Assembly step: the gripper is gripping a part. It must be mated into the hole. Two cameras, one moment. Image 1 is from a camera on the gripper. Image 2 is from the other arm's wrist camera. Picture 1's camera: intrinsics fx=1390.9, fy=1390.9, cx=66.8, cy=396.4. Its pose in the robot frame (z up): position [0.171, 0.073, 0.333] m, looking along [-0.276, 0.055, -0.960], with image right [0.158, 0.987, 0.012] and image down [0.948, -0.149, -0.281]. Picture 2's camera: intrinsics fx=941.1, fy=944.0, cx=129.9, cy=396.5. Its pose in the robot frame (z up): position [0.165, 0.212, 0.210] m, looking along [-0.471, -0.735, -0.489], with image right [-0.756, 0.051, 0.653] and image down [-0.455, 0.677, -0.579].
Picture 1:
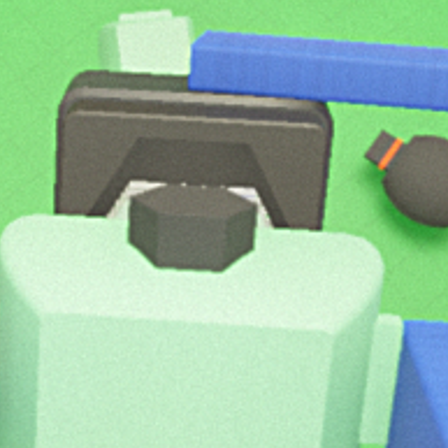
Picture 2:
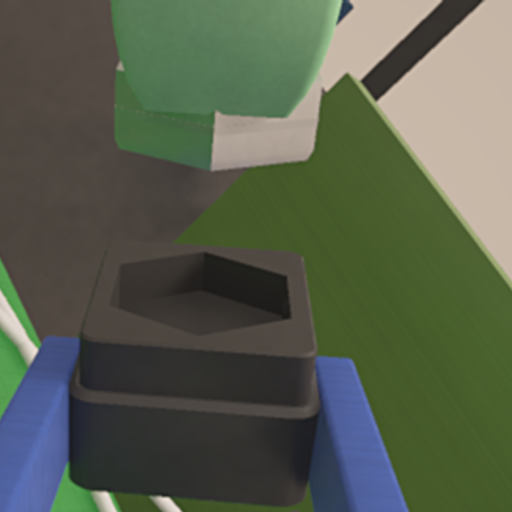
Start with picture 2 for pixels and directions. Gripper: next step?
It's lined up and straight, so guide it straight in.
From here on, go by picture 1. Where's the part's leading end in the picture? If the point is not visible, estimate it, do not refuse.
[184, 283]
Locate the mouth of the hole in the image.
[186, 232]
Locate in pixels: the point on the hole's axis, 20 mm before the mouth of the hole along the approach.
[185, 279]
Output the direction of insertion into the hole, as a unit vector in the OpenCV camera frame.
[0.09, -0.39, 0.92]
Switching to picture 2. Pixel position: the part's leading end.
[213, 139]
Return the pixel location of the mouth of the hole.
[201, 290]
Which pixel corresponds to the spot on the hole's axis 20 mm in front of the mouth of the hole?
[212, 152]
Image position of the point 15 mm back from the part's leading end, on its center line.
[223, 17]
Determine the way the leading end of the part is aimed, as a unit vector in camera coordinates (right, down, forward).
[-0.03, 0.86, 0.52]
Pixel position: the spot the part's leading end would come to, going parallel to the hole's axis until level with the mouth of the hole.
[201, 290]
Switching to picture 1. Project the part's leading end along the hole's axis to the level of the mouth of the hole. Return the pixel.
[186, 232]
